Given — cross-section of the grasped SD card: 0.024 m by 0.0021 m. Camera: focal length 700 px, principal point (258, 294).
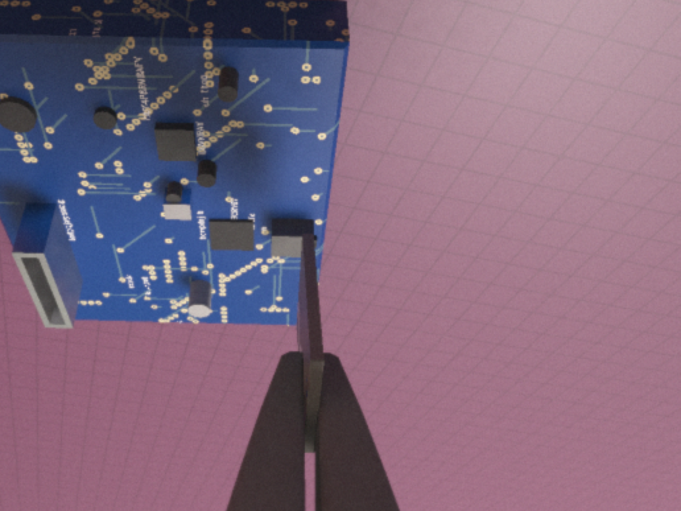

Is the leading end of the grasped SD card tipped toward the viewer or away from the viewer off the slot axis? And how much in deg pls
12.8 degrees away

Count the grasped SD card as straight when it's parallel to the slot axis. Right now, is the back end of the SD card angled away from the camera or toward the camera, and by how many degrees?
Toward the camera, 12.8 degrees

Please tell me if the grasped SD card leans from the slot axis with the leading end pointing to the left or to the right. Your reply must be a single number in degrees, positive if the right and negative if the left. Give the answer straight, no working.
+1.3

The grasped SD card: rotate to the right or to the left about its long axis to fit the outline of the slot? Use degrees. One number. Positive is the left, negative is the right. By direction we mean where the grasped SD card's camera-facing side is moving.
0.0

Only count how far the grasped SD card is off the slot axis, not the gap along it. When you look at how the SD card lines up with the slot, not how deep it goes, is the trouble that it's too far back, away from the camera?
No

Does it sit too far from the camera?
No.

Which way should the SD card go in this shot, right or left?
It should go left.

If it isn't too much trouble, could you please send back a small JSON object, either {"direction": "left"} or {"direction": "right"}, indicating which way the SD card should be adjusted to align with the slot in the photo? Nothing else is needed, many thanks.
{"direction": "left"}
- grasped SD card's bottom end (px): (304, 281)
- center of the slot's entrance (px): (44, 293)
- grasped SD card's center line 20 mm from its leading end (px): (309, 356)
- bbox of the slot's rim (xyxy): [20, 257, 65, 324]
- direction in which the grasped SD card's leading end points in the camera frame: [0.01, -0.67, 0.74]
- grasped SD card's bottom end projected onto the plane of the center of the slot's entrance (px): (304, 256)
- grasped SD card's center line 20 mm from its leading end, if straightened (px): (305, 371)
